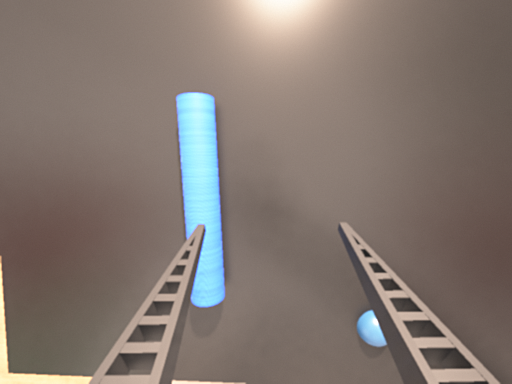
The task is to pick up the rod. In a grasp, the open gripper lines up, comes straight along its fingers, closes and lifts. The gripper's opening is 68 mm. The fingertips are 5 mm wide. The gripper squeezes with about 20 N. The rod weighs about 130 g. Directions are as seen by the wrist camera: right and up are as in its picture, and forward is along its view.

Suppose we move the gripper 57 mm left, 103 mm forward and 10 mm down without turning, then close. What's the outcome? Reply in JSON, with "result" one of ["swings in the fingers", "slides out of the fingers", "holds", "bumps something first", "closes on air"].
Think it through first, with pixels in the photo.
Open fingertips: (168, 221) and (240, 221)
Their height above the table: 11 mm
Way in: clear.
The fingers overlap it by 24 mm from their tips.
Width at the pads: 31 mm
Once gripped, the pads press on it head-on.
Weight: about 130 g
Center of mass: (202, 202)
The pads can hold that.
Answer: {"result": "holds"}

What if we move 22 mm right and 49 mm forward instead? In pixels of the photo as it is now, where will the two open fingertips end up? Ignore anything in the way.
(250, 217) and (344, 216)

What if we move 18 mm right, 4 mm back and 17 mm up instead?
(239, 193) and (377, 192)

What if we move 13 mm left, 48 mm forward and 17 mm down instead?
(201, 241) and (296, 240)

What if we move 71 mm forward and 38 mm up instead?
(224, 167) and (307, 166)

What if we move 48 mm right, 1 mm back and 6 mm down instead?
(300, 239) and (433, 238)

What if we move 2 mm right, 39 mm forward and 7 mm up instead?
(220, 208) and (321, 207)

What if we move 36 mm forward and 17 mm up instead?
(217, 194) and (319, 193)
